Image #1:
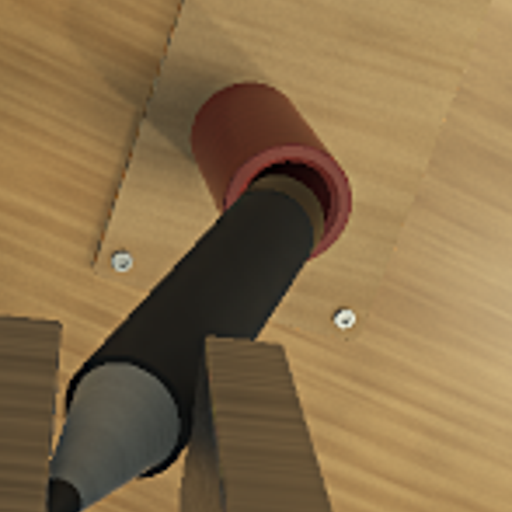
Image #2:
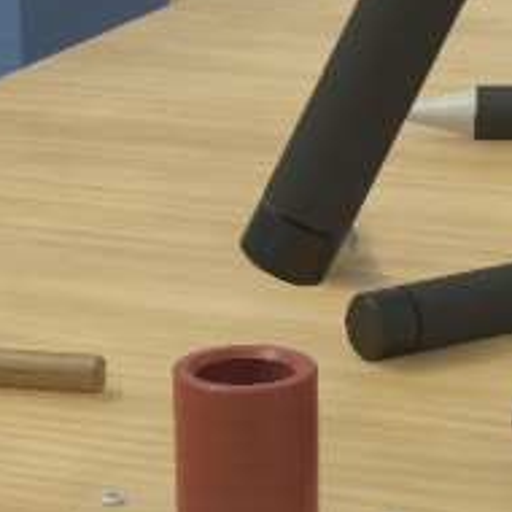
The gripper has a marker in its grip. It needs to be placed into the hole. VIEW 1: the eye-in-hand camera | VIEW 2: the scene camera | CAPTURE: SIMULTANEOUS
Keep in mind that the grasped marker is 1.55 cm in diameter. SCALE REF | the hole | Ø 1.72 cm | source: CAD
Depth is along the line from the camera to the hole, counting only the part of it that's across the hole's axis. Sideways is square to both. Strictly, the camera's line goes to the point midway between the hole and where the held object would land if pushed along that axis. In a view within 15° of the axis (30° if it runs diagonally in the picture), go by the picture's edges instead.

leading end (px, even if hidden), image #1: [281, 217]
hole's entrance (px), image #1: [288, 206]
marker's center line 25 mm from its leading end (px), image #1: [243, 265]
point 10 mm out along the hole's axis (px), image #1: [300, 226]
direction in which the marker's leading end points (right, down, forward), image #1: [0.35, -0.18, 0.92]
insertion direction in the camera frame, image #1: [-0.10, -0.26, 0.96]
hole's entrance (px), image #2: [244, 366]
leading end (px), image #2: [279, 266]
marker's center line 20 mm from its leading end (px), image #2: [331, 160]
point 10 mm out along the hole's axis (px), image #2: [243, 309]
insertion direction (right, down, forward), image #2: [0.04, 0.93, 0.35]
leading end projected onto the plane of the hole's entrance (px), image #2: [280, 375]
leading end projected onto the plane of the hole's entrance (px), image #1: [259, 178]

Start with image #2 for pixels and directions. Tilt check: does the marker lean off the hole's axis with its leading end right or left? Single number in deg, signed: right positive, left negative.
-26

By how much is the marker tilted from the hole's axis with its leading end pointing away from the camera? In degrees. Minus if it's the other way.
3

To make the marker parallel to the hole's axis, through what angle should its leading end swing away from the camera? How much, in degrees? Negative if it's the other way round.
-3

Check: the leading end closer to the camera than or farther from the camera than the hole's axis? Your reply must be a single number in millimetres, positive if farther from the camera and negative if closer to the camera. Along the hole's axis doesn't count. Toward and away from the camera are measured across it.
-5.5

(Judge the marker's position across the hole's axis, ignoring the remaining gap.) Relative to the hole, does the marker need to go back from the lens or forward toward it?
Back from the lens, 5.5 mm.
